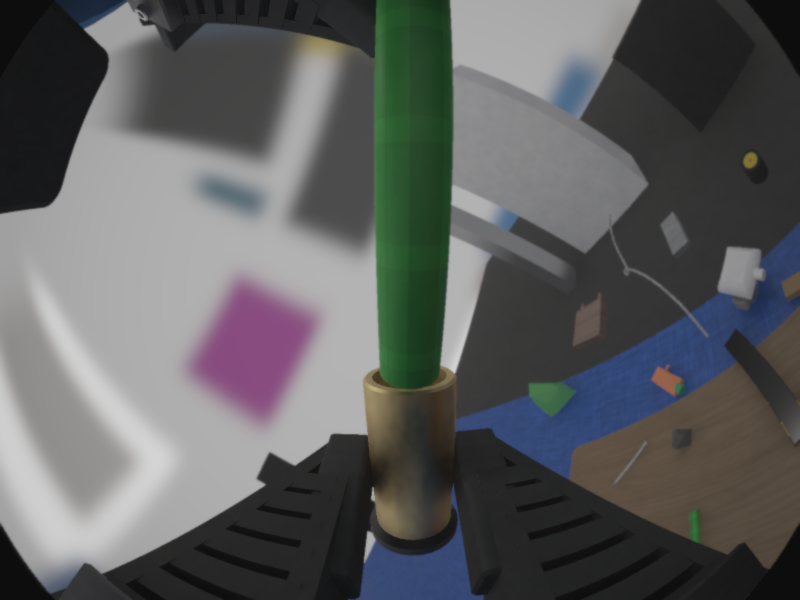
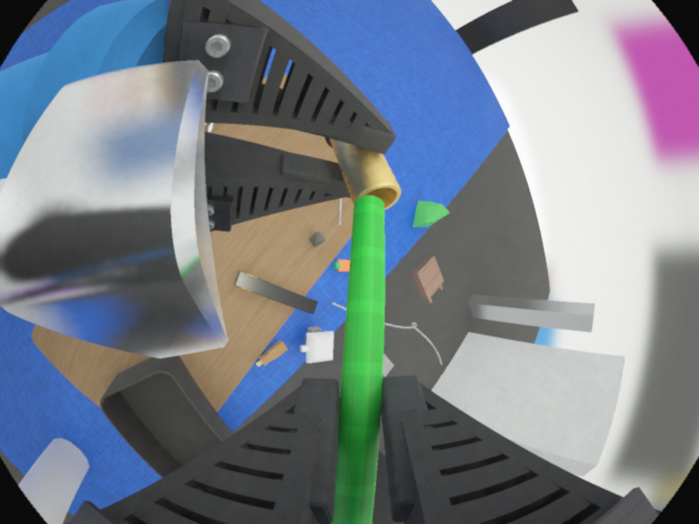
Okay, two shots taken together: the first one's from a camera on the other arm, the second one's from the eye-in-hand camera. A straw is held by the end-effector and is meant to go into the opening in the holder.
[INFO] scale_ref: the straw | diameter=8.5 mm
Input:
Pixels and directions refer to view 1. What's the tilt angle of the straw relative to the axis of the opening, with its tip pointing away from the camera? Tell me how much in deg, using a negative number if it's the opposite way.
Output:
20

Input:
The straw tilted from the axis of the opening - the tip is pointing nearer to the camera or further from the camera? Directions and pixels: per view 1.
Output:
Further

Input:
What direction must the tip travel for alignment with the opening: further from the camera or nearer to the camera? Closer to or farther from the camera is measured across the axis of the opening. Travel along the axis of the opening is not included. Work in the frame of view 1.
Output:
Further

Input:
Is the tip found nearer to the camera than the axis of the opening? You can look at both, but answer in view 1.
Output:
Yes

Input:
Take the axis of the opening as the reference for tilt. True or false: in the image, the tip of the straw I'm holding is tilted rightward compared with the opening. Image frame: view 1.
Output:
False

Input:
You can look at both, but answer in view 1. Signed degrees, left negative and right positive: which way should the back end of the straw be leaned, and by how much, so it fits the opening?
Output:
-3°

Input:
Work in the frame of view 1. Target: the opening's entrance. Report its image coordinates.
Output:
[409, 375]

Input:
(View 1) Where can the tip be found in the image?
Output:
[409, 369]

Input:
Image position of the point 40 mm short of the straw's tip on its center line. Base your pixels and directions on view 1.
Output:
[413, 57]

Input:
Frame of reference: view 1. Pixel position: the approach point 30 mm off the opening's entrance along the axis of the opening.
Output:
[401, 184]

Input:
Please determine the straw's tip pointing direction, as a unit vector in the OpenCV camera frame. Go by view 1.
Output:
[0.00, 0.91, 0.41]

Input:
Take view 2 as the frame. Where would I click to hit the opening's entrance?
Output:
[378, 200]

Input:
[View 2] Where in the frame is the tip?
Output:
[368, 205]

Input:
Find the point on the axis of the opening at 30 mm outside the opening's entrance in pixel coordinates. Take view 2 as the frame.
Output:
[415, 296]

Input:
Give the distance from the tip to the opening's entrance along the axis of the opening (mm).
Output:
2 mm

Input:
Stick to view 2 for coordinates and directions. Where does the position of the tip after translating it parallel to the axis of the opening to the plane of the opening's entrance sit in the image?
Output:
[366, 199]

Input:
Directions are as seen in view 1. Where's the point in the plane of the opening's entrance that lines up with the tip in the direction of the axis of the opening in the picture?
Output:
[410, 384]

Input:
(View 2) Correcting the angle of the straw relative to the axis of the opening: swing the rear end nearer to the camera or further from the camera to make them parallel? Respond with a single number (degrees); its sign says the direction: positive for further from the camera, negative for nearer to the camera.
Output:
12

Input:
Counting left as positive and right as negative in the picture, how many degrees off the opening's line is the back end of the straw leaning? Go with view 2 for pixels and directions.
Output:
17°
